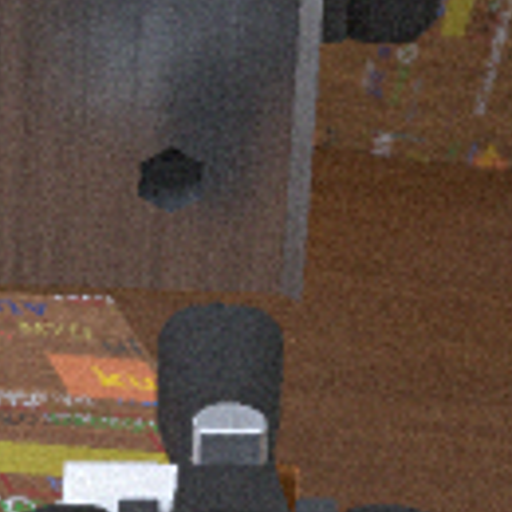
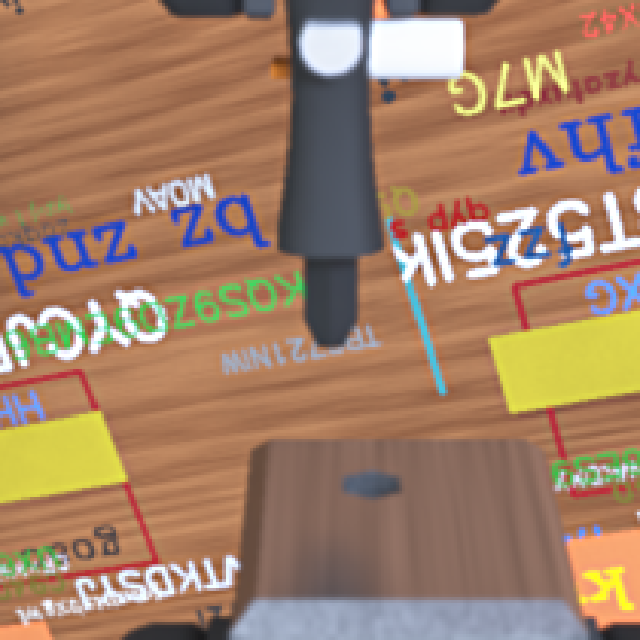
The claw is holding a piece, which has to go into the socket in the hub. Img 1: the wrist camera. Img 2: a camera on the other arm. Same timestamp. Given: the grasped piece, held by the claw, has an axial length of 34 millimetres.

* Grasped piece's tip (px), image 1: (216, 316)
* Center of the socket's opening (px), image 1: (171, 180)
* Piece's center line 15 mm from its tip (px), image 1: (221, 426)
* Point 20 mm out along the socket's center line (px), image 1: (173, 310)
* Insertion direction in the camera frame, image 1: [0.01, -0.42, 0.91]
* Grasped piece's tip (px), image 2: (330, 343)
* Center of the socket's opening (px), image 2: (371, 484)
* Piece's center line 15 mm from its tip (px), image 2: (330, 162)
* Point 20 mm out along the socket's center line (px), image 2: (373, 245)
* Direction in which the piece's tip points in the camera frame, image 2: [0.00, 0.92, 0.39]
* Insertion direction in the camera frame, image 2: [0.00, 0.92, 0.39]
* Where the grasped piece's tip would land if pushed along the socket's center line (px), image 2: (331, 454)
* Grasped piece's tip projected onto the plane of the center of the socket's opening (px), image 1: (212, 252)

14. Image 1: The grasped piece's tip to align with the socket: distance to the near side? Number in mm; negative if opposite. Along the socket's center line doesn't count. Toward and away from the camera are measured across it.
6.0

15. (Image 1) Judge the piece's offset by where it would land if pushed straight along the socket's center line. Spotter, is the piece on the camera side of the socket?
No

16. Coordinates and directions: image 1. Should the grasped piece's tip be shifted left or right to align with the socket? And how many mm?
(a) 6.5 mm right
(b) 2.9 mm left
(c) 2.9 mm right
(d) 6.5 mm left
b

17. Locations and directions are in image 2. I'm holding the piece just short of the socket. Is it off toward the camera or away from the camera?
It's off away from the camera.

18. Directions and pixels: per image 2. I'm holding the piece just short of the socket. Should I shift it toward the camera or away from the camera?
I should shift it toward the camera.
